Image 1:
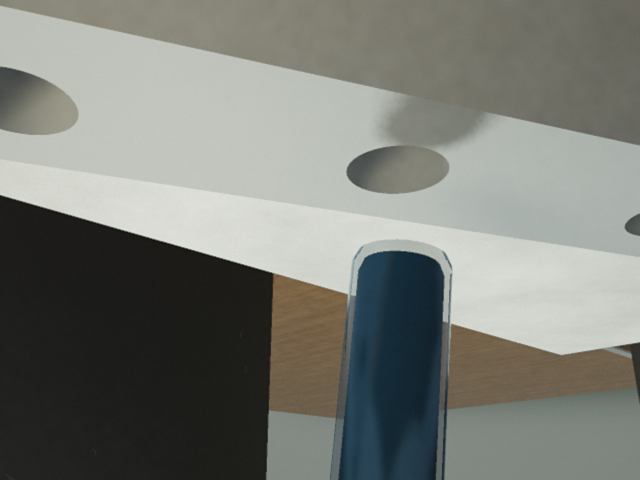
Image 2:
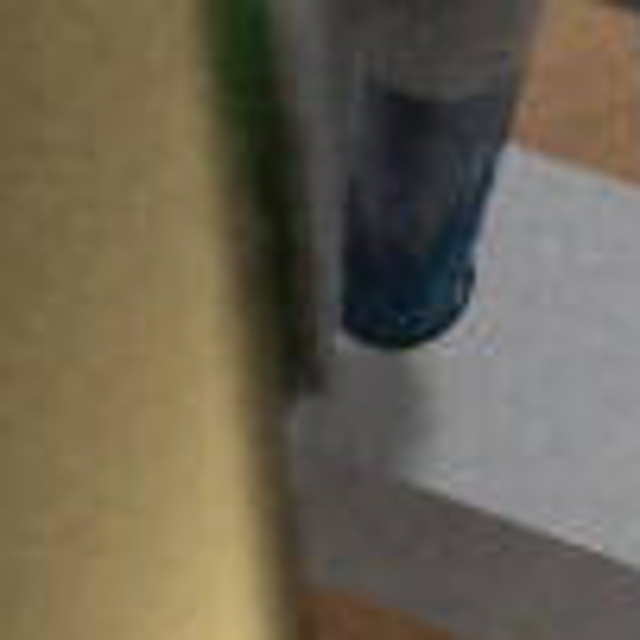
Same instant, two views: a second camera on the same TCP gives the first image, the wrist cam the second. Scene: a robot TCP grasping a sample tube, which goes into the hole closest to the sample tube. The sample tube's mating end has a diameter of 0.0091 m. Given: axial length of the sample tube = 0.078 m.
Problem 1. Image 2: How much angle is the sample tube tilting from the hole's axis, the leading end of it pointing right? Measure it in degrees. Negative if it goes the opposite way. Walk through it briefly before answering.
Leading end at (391, 271)
30 mm back along its center line: (427, 78)
If it were straight, that would be at (363, 76)
The difference has a component of 62.7 px right
At about 20.51 px/mm, that's 62.7 / 20.51 = 3.1 mm
Its rear end leans asin(3.1 / 30) = 6° that way, so its leading end points left
=> -6
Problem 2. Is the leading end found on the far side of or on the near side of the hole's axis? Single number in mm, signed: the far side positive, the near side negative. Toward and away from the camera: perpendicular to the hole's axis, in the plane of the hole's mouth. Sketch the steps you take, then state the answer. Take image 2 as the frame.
Image 2: leading end at (391, 271), hole at (396, 273)
Image 1: leading end at (402, 256), hole at (397, 171)
Let g be the gap along the axis, d the offset away from image 2's camera, and s the offset to the right in image 2
s ≈ -0.3 mm
In image 2 it looks 0.2 mm out along the axis: 0.31 g + 0.95 d = 0.2
In image 1 it looks 7.7 mm out along the axis: 0.89 g + 0.46 d + 0.02 s = 7.7
Solving: g = 10.3 mm, d = -3.1 mm
=> -3.1
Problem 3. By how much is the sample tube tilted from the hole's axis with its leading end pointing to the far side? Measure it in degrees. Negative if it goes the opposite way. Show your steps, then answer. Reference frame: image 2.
If it were straight, the sample tube would be seen about 18° from end-on
It's seen about 18° from end-on
Its rear end leans 18 - 18 = 0°
=> 0
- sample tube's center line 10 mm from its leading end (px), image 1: (394, 365)
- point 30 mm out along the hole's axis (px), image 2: (372, 97)
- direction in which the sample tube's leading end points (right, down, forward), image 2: [-0.10, 0.47, 0.88]
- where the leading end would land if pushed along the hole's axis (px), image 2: (399, 322)
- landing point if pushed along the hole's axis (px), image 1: (398, 155)
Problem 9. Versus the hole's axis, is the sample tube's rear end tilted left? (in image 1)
yes
